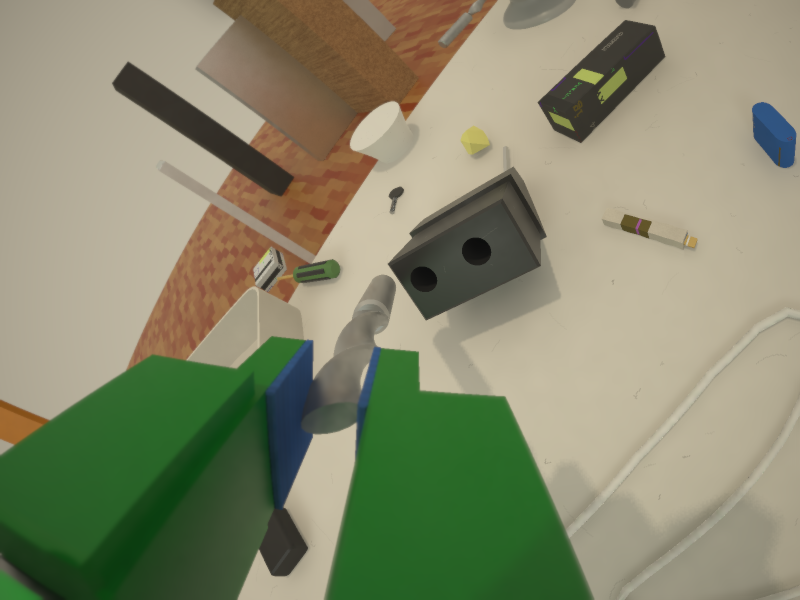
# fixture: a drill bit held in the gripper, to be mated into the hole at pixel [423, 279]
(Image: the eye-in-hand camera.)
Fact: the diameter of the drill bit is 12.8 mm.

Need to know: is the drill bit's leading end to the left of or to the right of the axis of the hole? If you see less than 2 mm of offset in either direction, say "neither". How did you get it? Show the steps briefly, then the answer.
Leading end at [383, 287], hole at [423, 279]
Gap along the axis ≈ 4.5 mm
Pushed straight in, it lands at [386, 283]
Its miss has a component of 37.7 px to the left
Scale that way ≈ 2.01 px/mm
Offset = 37.7 / 2.01 = 18.8 mm
=> left
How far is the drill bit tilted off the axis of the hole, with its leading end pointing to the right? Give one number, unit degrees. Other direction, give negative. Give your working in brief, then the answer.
Leading end at [383, 287]
50 mm back along its center line: [372, 313]
If it were straight, that would be at [337, 341]
The difference has a component of 34.2 px to the right
At about 2.52 px/mm, that's 34.2 / 2.52 = 13.6 mm
Its back end leans asin(13.6 / 50) = 16° that way, so its leading end points to the left
=> -16
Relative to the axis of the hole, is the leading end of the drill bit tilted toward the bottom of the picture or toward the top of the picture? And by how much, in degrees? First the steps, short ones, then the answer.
Leading end at [383, 287]
50 mm back along its center line: [372, 313]
If it were straight, that would be at [337, 341]
The difference has a component of 29.6 px toward the top of the picture
At about 2.33 px/mm, that's 29.6 / 2.33 = 12.7 mm
Its back end leans asin(12.7 / 50) = 15° that way, so its leading end points toward the bottom of the picture
=> down, 15°
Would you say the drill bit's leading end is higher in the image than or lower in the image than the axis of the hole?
lower
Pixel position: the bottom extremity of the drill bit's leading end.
[383, 297]
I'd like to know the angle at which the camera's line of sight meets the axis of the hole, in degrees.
28°
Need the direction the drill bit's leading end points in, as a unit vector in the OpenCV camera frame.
[0.03, -0.23, 0.97]
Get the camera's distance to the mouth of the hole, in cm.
18.9 cm
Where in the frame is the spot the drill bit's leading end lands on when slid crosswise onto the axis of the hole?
[421, 283]
